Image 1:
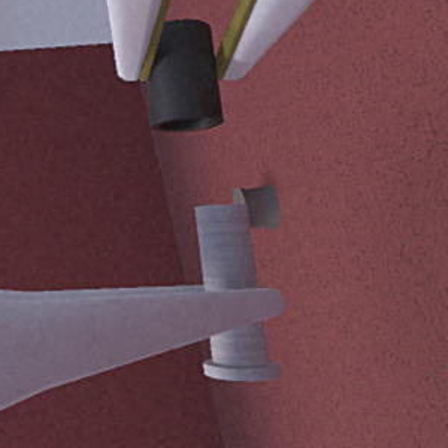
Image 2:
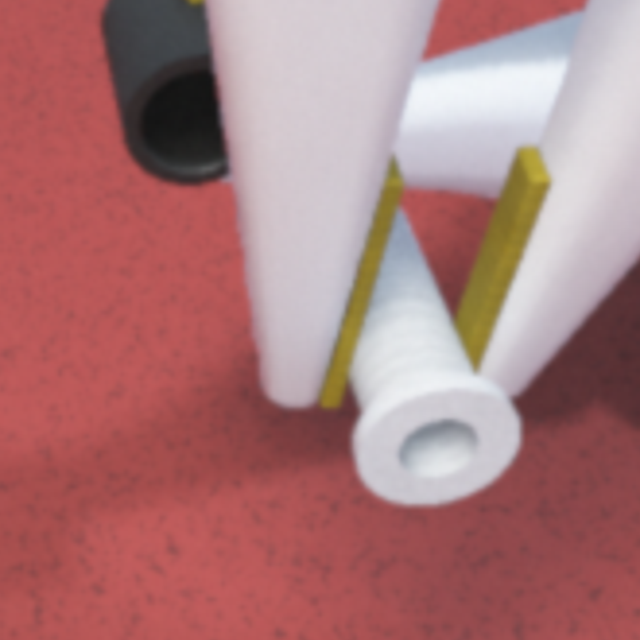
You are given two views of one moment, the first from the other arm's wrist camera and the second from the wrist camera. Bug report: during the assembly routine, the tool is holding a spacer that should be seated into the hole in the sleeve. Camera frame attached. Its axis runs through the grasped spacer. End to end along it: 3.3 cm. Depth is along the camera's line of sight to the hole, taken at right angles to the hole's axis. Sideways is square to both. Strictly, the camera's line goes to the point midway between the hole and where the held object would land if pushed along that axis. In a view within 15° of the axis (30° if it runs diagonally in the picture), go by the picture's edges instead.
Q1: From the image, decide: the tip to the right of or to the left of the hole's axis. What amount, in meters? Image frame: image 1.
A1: 0.0052 m right

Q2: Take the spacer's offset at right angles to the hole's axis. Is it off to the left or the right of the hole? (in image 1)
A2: right

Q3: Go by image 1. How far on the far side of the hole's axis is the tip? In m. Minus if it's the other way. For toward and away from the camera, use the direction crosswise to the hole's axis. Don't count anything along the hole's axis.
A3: -0.0128

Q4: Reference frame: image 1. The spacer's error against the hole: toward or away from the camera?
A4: Toward

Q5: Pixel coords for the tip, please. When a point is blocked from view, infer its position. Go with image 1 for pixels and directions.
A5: (220, 206)

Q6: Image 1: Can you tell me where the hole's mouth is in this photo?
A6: (187, 124)

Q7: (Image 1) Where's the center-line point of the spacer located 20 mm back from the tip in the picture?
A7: (233, 304)

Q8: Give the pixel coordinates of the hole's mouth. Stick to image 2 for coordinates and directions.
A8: (197, 122)

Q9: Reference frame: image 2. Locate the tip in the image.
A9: (355, 235)

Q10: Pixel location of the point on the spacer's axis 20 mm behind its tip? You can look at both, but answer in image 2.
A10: (402, 355)

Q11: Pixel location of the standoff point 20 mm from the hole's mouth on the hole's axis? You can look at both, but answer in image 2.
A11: (225, 221)

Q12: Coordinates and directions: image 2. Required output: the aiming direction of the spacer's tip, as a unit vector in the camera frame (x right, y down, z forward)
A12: [-0.02, -0.67, 0.74]

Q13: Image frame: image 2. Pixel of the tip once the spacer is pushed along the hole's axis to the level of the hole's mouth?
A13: (314, 129)

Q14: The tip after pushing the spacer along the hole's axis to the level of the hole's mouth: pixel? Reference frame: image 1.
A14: (208, 111)
